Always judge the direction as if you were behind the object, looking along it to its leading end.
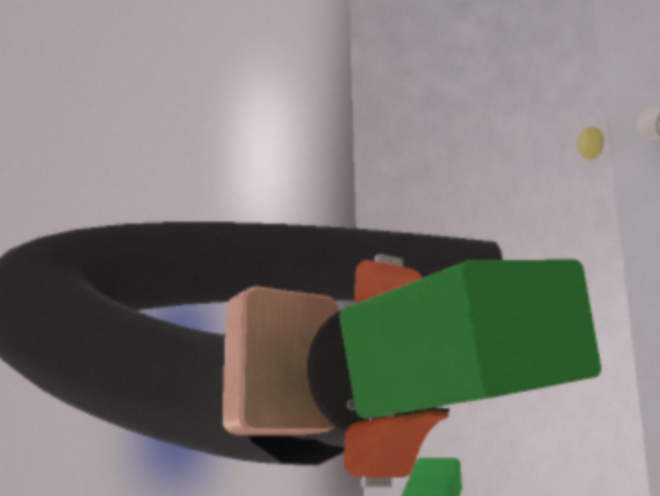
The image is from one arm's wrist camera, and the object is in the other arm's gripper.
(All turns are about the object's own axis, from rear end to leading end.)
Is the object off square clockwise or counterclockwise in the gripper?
Clockwise

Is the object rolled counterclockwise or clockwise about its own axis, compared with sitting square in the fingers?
Clockwise

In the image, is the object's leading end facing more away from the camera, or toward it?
Toward
